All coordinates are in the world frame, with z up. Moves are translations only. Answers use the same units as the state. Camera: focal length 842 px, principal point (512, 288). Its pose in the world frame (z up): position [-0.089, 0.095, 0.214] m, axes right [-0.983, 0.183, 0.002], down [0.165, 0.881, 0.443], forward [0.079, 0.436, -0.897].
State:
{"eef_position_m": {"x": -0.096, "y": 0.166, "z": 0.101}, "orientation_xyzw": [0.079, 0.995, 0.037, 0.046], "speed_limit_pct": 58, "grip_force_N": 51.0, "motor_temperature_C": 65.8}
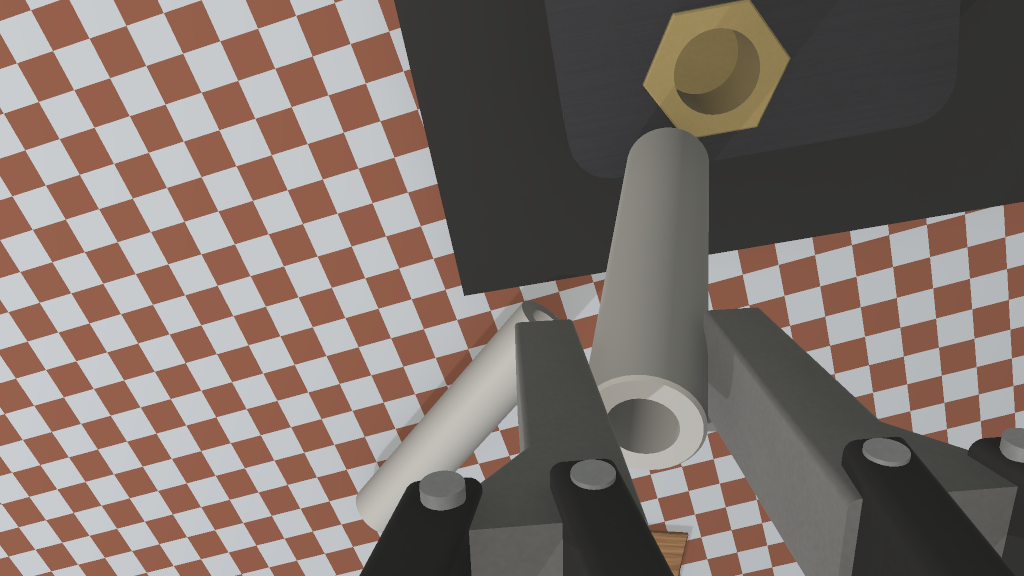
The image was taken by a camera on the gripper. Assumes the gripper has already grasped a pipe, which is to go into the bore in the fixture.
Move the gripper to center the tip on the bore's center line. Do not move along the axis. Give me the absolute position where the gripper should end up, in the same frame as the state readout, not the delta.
{"x": -0.109, "y": 0.148, "z": 0.101}

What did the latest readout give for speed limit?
58%
